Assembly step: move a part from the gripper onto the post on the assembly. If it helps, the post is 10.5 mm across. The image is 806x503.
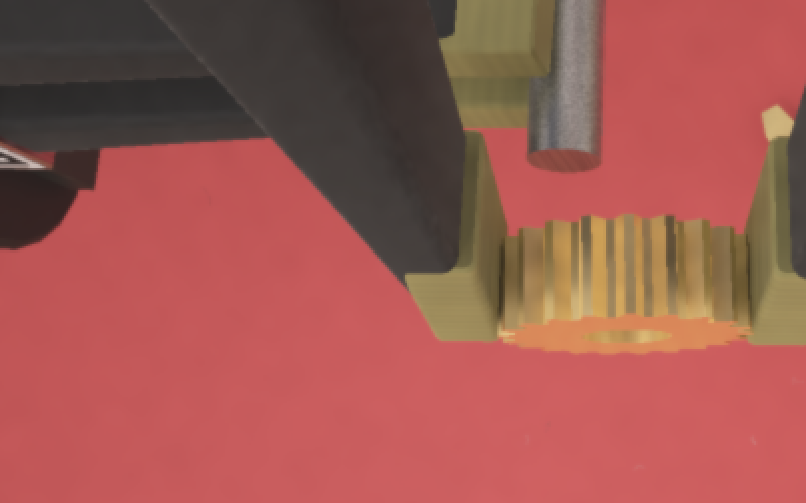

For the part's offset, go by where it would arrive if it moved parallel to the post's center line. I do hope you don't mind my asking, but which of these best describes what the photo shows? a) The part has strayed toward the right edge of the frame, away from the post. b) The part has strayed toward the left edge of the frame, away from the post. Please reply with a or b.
a

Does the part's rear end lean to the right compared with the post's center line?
Yes

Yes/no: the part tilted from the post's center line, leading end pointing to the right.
No

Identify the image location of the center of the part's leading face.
(625, 247)

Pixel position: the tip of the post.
(564, 161)

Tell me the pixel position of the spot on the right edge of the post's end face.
(602, 162)

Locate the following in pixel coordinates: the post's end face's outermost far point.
(565, 173)

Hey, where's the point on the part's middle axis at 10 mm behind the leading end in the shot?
(626, 319)

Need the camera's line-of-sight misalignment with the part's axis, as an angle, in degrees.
76

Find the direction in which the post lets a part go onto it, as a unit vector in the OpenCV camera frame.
[0.01, -0.99, 0.16]

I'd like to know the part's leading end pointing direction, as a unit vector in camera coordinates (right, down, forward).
[-0.02, -0.99, 0.16]

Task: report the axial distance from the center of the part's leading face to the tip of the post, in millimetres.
12.2

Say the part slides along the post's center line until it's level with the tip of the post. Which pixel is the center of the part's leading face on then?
(626, 162)
